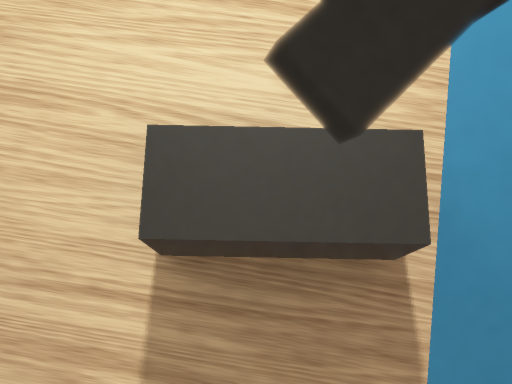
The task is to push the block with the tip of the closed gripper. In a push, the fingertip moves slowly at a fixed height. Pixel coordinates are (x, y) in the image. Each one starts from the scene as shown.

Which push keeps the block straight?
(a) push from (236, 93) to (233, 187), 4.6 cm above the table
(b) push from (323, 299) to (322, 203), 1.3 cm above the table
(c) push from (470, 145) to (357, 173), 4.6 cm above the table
(c)

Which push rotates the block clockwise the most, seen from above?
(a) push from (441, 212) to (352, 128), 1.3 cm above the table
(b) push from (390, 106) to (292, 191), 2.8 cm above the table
(b)

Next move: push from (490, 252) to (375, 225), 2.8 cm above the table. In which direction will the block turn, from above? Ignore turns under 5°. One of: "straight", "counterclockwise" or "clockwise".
straight

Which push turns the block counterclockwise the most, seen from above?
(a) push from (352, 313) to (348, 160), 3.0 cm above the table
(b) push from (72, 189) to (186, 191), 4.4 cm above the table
(a)
